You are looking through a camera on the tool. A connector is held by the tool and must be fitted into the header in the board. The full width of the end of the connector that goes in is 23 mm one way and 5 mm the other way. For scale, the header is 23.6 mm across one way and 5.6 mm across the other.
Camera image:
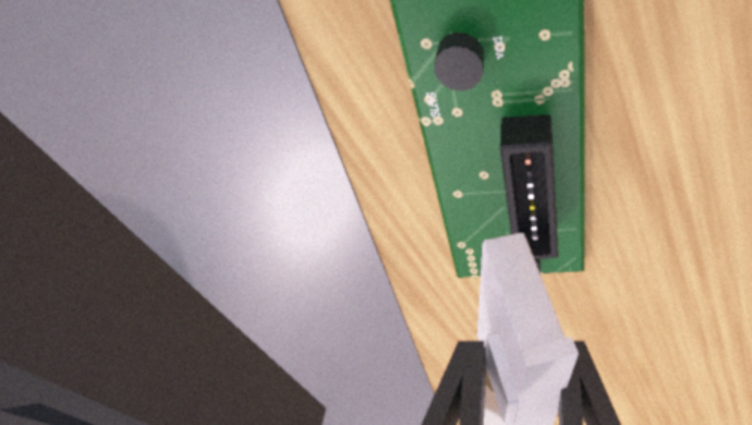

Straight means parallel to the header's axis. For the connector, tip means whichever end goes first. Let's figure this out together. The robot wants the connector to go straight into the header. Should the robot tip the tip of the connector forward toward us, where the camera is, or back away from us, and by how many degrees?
Back away from us, 8 degrees.

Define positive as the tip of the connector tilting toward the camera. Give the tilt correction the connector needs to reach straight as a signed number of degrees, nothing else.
-8

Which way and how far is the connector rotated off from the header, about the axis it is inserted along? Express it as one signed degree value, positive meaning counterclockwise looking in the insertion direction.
-9°

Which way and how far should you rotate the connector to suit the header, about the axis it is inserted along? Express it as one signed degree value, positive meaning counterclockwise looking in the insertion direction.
+9°

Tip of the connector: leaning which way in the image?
Left

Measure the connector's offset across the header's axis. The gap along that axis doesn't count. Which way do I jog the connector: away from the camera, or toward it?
away

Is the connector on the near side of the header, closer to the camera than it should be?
Yes

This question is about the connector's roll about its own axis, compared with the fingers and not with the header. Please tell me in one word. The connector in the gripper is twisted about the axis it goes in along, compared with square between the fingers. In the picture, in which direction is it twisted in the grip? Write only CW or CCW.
CW

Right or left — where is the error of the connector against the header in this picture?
Left
